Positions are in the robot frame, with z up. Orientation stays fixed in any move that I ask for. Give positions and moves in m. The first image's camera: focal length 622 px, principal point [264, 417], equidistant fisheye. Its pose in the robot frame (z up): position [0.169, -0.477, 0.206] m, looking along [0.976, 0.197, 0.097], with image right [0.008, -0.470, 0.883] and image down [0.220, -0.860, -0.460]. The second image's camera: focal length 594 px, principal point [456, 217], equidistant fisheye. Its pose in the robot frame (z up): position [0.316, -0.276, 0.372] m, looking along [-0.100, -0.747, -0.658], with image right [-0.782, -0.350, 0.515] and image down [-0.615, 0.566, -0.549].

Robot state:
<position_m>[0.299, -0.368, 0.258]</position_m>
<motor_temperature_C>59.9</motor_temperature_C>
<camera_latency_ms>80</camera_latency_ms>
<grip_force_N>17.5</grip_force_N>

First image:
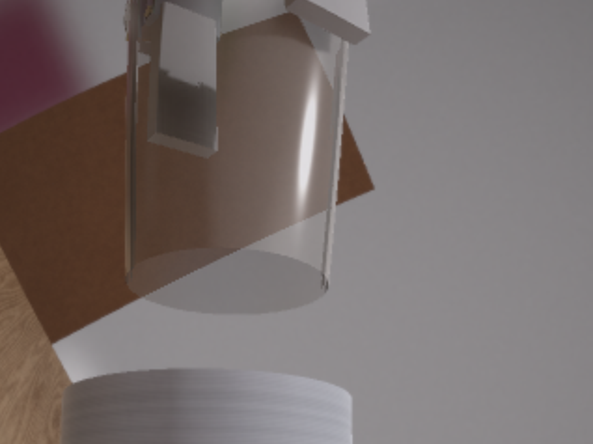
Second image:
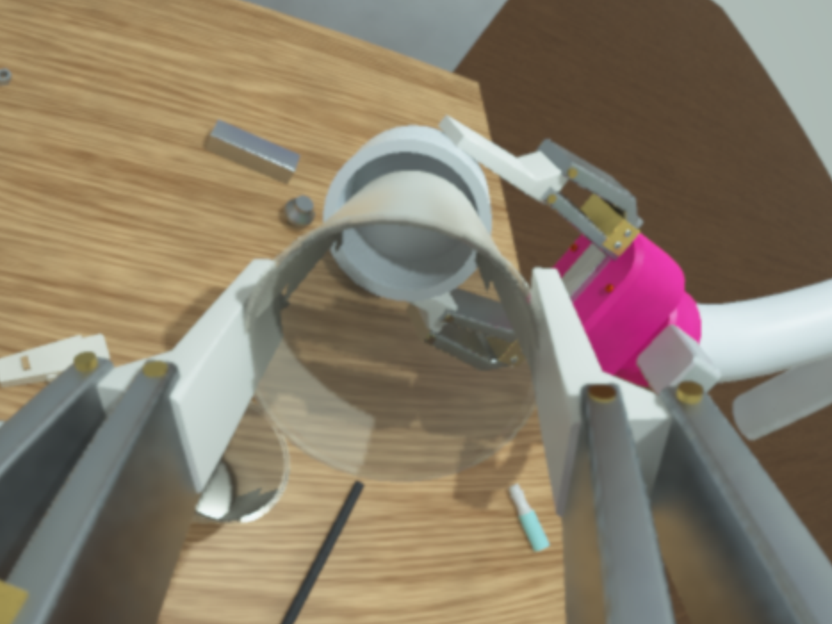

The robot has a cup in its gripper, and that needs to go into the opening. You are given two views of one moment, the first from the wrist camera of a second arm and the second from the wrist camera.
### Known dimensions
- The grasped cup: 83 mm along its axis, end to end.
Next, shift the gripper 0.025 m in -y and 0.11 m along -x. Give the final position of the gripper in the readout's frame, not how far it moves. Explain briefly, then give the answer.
Now at [0.299, -0.368, 0.258]
Move by [-0.110, -0.025, 0.000]
x: 0.299 - 0.110 = 0.189
y: -0.368 - 0.025 = -0.393
z: 0.258 + 0.000 = 0.258
Answer: [0.189, -0.393, 0.258]
